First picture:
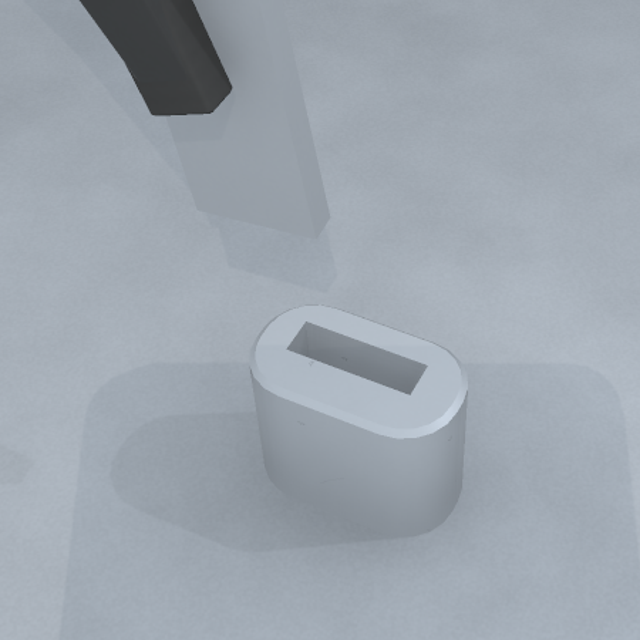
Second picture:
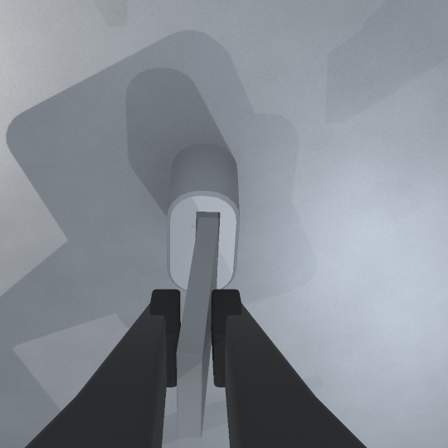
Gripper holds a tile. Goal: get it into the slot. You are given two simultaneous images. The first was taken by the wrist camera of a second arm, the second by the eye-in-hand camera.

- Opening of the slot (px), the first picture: [356, 357]
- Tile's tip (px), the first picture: [263, 214]
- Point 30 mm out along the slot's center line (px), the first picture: [351, 232]
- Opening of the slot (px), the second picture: [206, 244]
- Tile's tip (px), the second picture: [208, 253]
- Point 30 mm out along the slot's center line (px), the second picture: [206, 305]
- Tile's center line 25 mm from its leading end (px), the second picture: [201, 304]
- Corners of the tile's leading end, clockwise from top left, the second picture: [199, 216], [218, 217], [216, 287], [198, 287]
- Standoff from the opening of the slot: 2.7 cm
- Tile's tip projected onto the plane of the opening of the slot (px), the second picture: [208, 200]
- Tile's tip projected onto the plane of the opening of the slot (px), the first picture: [277, 327]
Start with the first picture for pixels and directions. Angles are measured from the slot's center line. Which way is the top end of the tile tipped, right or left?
It's tipped left.
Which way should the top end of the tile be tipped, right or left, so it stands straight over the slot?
It should be tipped right.
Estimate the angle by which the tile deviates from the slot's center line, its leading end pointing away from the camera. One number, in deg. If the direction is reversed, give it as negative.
0.0
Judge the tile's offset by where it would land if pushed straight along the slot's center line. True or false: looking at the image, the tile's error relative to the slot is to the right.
False
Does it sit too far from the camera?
Yes.
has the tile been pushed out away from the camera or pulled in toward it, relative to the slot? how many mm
pushed out away from the camera, 8 mm
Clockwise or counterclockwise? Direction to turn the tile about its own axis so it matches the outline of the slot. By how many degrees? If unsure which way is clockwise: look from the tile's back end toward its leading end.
Clockwise, 1.4 deg
